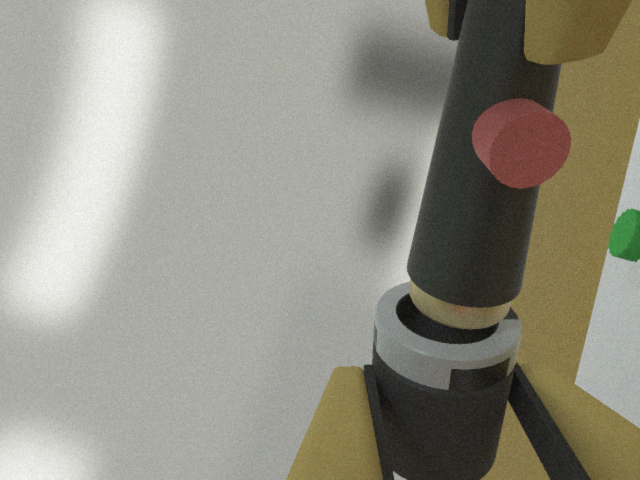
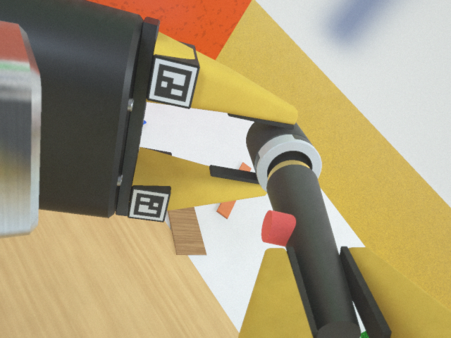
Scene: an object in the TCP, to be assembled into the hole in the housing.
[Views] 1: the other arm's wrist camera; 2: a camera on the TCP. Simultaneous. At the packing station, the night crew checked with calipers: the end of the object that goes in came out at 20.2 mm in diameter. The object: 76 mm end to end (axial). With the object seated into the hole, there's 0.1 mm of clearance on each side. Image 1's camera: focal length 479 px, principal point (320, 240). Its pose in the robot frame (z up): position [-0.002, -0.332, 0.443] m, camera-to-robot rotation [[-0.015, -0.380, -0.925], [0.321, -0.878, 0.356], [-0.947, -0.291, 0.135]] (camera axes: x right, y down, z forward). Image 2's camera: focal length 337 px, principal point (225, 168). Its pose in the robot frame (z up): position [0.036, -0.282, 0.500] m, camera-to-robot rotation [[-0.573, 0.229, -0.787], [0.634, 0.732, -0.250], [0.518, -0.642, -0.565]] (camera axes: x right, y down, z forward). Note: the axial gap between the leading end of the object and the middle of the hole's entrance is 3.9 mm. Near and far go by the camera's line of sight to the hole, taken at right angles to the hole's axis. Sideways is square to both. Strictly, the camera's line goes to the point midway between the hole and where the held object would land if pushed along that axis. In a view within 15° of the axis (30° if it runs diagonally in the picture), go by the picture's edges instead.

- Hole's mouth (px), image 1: (446, 313)
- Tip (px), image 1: (457, 298)
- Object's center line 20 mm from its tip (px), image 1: (475, 212)
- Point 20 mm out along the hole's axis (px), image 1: (457, 226)
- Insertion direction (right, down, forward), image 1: [0.01, 0.91, 0.42]
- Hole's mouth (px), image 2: (289, 171)
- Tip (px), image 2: (289, 178)
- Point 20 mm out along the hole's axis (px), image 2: (302, 196)
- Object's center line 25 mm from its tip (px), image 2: (300, 213)
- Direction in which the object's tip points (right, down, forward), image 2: [0.00, -0.50, 0.86]
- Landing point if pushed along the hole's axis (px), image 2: (287, 174)
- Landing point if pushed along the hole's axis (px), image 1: (455, 314)
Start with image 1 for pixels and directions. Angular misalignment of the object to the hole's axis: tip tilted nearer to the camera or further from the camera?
Further
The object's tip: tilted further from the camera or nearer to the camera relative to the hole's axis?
Further
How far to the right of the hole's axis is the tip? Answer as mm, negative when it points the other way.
1.9
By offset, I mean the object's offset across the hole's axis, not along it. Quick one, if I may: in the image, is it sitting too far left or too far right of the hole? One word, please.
right
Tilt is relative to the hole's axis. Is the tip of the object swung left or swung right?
It's swung left.
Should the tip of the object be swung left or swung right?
It should be swung right.
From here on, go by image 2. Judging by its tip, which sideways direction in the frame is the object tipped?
Right
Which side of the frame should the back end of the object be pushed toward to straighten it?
Right
